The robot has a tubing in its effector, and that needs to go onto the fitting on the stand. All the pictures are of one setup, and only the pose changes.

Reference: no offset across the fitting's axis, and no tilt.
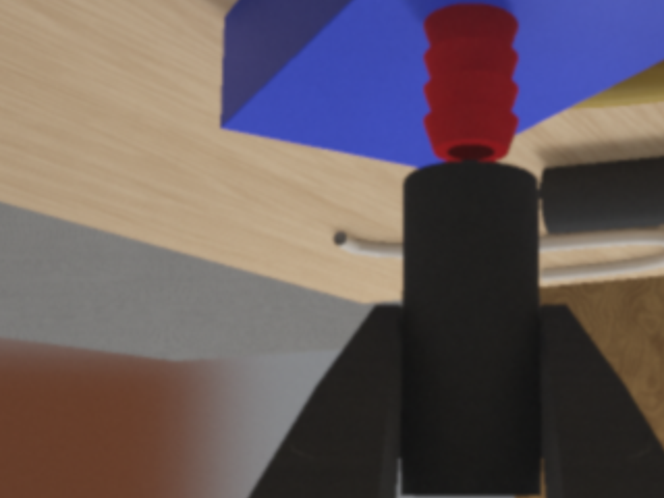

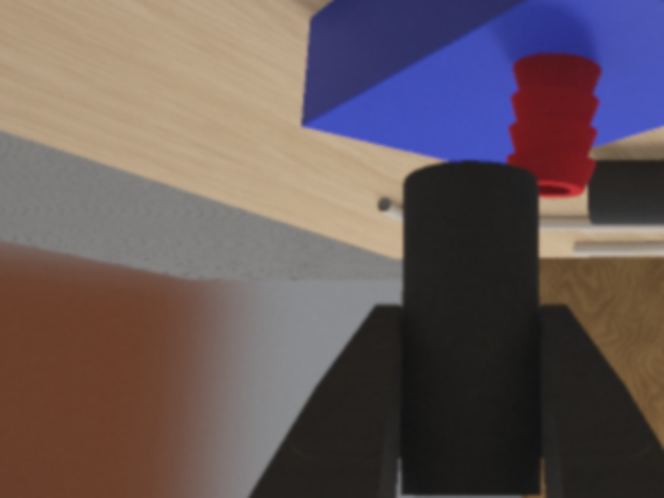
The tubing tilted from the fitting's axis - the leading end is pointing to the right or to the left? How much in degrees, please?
left, 4°
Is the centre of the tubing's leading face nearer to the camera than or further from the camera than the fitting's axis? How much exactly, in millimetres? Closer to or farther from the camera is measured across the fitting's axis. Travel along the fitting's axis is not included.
nearer, 10.8 mm
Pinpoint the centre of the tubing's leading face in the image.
[471, 181]

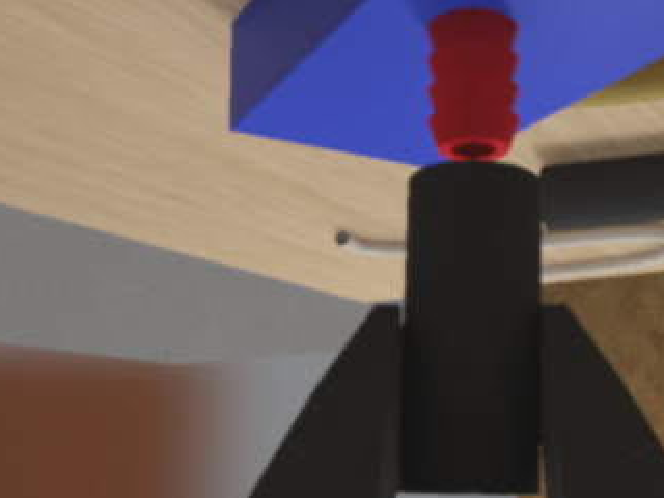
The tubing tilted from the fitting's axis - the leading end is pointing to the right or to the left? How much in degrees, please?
right, 2°
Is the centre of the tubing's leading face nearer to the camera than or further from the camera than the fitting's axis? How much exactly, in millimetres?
nearer, 4.5 mm
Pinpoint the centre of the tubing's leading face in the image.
[475, 183]
